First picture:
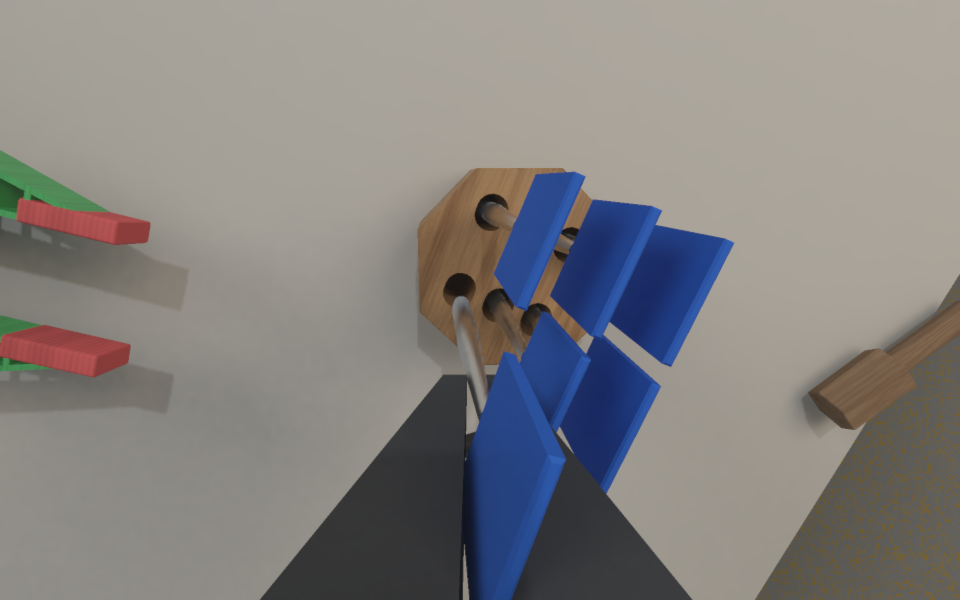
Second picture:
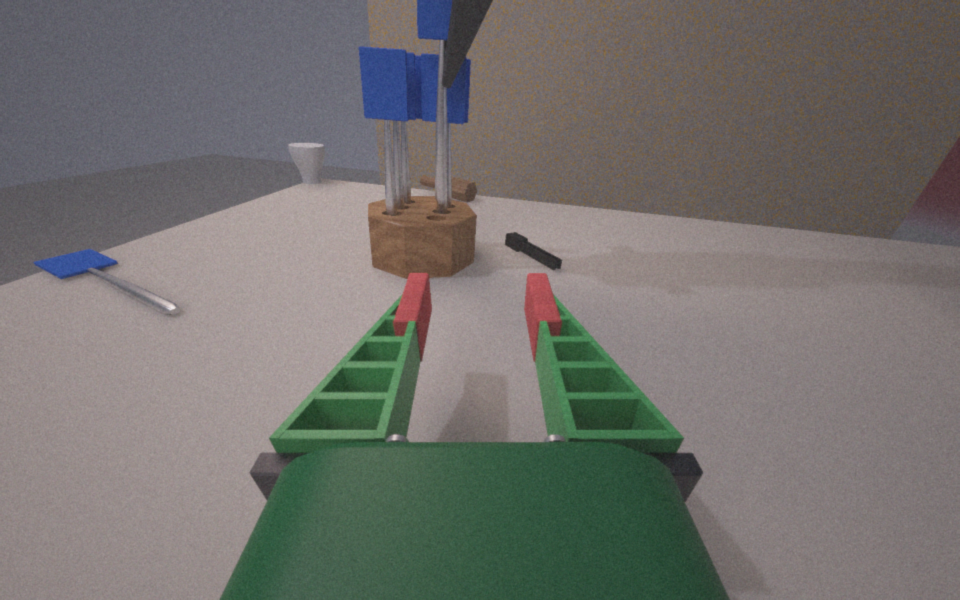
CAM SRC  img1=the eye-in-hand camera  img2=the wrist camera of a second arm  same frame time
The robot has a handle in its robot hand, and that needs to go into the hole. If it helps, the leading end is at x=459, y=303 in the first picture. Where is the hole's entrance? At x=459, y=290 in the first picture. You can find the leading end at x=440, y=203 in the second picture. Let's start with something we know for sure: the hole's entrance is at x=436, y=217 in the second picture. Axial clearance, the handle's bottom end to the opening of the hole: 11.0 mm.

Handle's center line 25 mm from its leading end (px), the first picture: x=463, y=320
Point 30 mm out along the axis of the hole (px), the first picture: x=463, y=308
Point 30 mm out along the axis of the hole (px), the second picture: x=436, y=176
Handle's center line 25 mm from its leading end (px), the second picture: x=441, y=168
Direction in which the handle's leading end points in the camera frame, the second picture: [-0.07, 0.87, 0.50]
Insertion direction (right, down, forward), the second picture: [-0.07, 0.87, 0.50]
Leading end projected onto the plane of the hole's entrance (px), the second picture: x=440, y=218
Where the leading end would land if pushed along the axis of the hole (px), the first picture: x=458, y=297
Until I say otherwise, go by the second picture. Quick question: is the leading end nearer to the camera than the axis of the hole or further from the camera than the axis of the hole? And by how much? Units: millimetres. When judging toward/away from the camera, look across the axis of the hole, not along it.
0 mm
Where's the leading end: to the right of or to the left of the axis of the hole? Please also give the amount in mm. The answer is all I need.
3 mm right
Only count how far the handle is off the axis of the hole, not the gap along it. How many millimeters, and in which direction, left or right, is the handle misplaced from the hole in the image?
3 mm, right
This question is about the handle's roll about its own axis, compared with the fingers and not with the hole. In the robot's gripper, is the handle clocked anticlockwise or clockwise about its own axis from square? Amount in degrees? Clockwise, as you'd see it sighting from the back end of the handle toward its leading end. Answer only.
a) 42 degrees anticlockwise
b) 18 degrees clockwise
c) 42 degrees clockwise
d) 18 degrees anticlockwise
b
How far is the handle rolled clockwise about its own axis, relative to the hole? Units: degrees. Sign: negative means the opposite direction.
-5
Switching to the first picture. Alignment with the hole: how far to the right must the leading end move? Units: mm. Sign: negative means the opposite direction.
0
